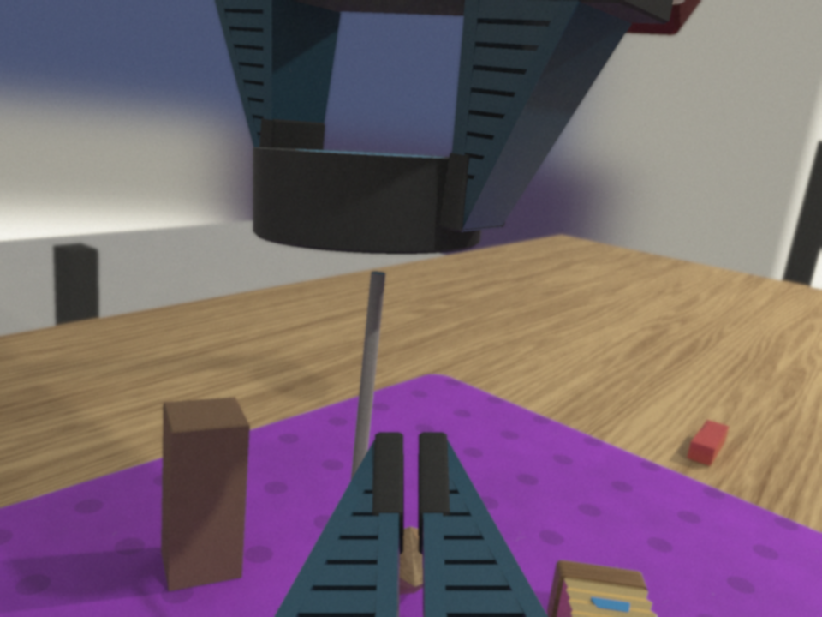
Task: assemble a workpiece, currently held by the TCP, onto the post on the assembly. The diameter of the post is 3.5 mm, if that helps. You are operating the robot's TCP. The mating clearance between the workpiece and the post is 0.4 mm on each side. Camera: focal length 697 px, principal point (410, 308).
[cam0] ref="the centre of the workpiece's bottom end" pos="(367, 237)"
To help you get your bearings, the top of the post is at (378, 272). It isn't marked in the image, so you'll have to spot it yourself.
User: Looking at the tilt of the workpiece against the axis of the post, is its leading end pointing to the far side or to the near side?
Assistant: Near side
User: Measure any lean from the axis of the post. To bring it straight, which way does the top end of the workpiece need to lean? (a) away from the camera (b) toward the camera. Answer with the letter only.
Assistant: b
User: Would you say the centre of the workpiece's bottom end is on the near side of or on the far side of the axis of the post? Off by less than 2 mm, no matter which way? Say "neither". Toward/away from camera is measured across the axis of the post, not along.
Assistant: Far side
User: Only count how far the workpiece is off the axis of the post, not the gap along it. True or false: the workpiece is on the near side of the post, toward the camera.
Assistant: False
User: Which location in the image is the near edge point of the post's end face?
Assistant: (378, 274)
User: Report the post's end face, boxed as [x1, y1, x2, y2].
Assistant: [370, 270, 385, 274]
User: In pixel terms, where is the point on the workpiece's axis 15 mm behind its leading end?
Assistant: (370, 171)
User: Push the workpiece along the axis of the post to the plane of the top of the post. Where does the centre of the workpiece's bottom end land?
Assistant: (364, 268)
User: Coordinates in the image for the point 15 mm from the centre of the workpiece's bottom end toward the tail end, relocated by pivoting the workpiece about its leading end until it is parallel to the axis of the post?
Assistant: (373, 172)
